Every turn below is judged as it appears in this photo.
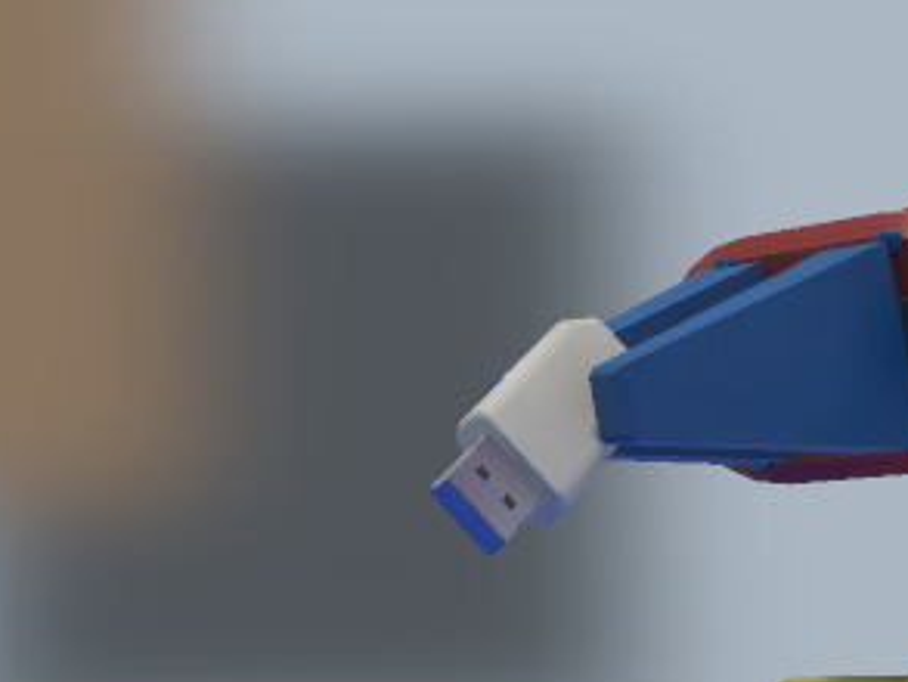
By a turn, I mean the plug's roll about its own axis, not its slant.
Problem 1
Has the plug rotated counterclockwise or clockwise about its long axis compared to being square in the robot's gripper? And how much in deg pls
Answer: 26 degrees counterclockwise
